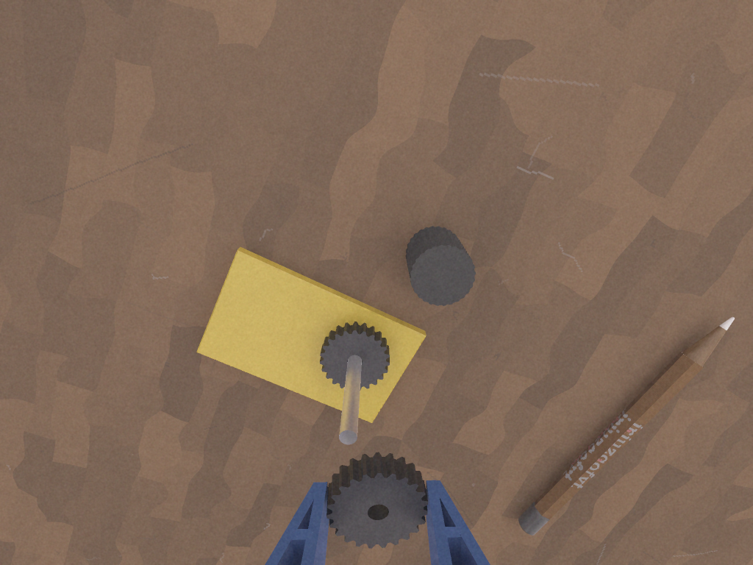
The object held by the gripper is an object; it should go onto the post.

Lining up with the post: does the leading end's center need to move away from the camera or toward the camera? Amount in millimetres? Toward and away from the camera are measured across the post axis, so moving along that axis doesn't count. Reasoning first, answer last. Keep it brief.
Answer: Leading end at (376, 490), post at (348, 437)
Gap along the axis ≈ 11.4 mm
Pushed straight on, it lands at (376, 459)
Its miss has a component of 21.4 px away from the camera
Scale that way ≈ 2.57 px/mm
Offset = 21.4 / 2.57 = 8.3 mm
=> Toward, 8.3 mm
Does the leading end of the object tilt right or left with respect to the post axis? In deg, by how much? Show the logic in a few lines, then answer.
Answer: Leading end at (376, 490)
10 mm back along its center line: (378, 521)
If it were straight, that would be at (376, 521)
The difference has a component of 2.4 px right
At about 3.82 px/mm, that's 2.4 / 3.82 = 0.6 mm
Its rear end leans asin(0.6 / 10) = 3° that way, so its leading end points left
=> Left, 3°
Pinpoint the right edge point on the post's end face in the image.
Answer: (357, 437)
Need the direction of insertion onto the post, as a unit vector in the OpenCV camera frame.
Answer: [0.00, -0.37, 0.93]
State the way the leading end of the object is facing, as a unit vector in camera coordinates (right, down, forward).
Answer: [-0.06, -0.37, 0.93]
